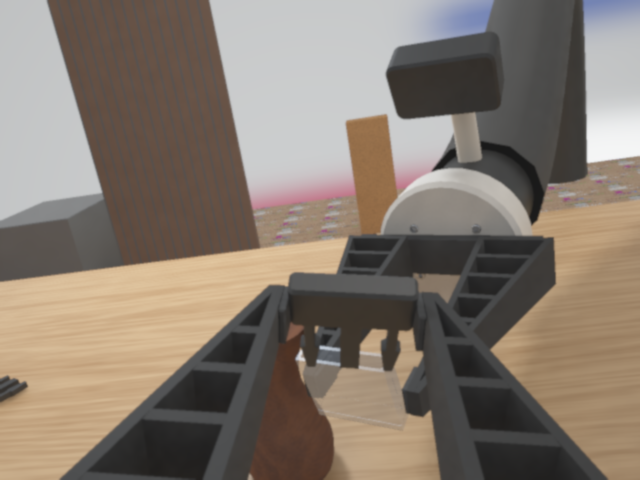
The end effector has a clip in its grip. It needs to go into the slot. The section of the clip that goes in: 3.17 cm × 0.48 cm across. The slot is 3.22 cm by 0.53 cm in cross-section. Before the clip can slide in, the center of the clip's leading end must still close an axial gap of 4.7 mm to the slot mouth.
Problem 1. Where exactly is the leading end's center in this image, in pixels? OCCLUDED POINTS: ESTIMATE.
(349, 362)
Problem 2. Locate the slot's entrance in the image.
(341, 357)
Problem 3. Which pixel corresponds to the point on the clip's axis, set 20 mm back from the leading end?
(350, 330)
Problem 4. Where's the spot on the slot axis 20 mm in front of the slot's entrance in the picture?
(325, 315)
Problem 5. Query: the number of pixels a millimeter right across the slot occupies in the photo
2.9
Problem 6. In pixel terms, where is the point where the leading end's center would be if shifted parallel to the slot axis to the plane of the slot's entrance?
(353, 372)
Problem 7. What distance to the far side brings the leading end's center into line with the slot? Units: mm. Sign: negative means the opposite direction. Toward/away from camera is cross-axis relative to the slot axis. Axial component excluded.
+8.7
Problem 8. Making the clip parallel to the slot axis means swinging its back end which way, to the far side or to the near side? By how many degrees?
20° to the far side
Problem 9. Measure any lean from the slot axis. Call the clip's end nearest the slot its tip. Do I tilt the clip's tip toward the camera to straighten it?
Yes.
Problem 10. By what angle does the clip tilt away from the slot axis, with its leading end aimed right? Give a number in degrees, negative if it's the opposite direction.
-11
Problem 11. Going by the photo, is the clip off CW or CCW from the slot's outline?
It's off 18° CCW.
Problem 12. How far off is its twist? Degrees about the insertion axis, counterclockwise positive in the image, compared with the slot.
+18
